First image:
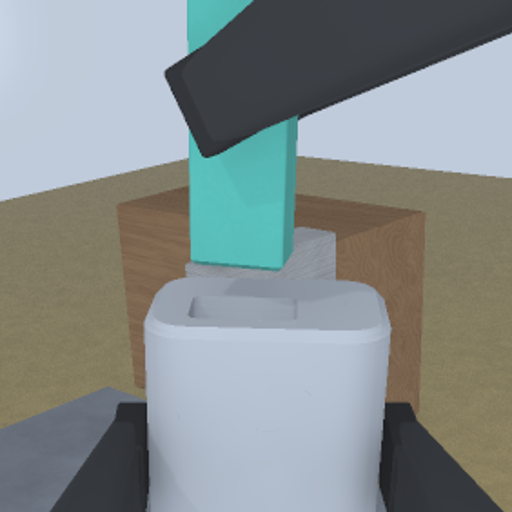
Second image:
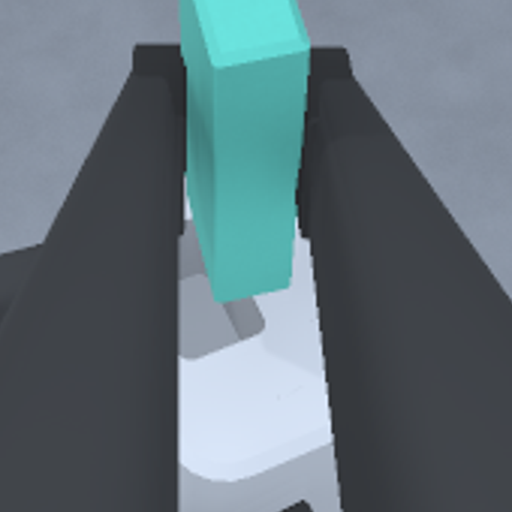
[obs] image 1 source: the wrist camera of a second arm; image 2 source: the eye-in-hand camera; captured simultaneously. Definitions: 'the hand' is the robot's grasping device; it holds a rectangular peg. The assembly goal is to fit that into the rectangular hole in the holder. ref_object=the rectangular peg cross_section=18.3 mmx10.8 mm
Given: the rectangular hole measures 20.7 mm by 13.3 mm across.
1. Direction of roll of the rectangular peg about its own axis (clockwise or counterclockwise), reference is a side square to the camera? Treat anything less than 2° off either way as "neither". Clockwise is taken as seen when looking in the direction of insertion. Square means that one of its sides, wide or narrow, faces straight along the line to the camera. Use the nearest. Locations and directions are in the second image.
Counterclockwise

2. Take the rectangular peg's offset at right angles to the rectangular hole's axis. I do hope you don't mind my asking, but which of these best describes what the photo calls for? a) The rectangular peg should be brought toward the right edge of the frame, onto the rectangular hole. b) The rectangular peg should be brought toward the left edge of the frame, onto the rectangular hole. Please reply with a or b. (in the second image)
b

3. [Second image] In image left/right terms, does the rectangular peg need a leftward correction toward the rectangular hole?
Yes

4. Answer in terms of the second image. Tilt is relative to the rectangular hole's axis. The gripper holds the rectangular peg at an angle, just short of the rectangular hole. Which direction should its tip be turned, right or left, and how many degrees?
Left, 2.2 degrees

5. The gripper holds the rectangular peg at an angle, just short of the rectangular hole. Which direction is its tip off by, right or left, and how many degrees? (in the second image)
Right, 2.2 degrees

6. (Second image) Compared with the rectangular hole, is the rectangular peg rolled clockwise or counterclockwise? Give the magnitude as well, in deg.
Clockwise, 11.0°

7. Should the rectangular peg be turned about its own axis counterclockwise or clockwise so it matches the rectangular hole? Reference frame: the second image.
Counterclockwise

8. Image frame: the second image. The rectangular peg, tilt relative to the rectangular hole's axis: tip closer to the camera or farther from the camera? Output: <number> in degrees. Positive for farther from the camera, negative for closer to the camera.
1.4

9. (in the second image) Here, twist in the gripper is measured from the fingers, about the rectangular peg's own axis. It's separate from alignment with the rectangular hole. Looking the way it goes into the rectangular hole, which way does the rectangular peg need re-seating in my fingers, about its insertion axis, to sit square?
Clockwise

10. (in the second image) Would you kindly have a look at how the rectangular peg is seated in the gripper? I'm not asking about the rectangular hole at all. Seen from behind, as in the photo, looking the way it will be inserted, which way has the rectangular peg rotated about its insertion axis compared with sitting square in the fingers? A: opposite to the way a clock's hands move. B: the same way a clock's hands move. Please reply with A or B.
A

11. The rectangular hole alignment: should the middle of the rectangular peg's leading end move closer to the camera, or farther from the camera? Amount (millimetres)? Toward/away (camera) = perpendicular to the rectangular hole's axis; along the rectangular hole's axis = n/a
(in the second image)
Closer, 4 mm

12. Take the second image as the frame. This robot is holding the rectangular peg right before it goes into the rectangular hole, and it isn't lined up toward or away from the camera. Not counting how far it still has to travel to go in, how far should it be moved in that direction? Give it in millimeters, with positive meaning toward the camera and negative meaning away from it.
+4 mm
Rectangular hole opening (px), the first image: [243, 307]
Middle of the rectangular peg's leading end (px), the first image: [242, 260]
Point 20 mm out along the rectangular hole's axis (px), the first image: [244, 204]
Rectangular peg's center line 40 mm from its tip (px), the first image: [245, 42]
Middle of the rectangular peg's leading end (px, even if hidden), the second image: [237, 241]
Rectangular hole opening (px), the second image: [196, 285]
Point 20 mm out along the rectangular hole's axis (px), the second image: [201, 217]
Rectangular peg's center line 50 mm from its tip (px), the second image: [241, 42]
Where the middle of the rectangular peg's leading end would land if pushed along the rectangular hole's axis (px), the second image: [235, 265]
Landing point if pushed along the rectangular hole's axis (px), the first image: [241, 297]
